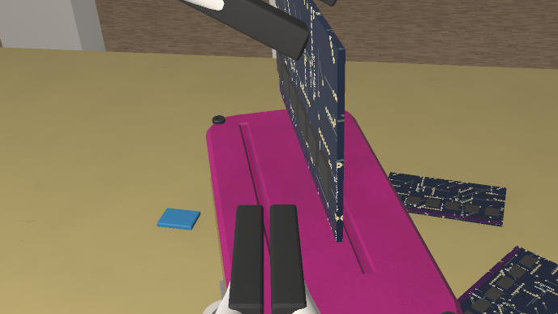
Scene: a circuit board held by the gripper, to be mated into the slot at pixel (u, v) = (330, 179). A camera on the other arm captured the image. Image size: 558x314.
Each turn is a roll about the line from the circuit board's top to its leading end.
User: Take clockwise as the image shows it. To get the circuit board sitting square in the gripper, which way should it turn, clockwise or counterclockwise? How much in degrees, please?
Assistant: clockwise, 22.3 degrees

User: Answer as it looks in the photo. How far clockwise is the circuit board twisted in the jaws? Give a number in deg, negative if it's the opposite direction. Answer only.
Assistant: -22.3

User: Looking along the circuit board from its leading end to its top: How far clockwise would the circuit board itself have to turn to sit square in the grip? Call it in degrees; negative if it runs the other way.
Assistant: -22.3

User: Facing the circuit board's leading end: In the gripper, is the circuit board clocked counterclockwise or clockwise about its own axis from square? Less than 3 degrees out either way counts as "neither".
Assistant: clockwise
